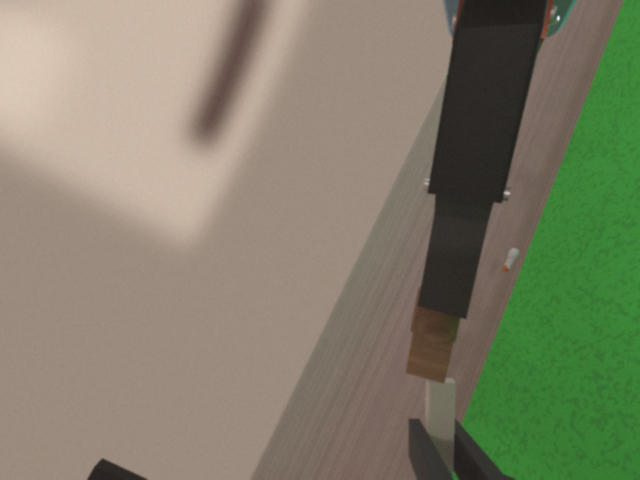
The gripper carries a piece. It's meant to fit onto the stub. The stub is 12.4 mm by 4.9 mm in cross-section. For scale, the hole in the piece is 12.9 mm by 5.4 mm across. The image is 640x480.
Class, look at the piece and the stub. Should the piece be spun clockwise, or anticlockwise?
anticlockwise
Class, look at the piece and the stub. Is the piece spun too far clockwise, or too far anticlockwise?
clockwise
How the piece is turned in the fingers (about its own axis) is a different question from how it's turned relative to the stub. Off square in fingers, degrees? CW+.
-7.8°
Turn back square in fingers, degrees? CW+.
+7.8°
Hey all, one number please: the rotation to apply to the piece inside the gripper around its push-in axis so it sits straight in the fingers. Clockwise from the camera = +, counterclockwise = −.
7.8°
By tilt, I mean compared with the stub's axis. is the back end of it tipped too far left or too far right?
right
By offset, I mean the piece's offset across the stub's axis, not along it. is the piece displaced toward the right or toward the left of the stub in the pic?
toward the left
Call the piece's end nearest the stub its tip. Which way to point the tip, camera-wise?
Toward the camera.
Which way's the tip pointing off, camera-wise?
Away from the camera.
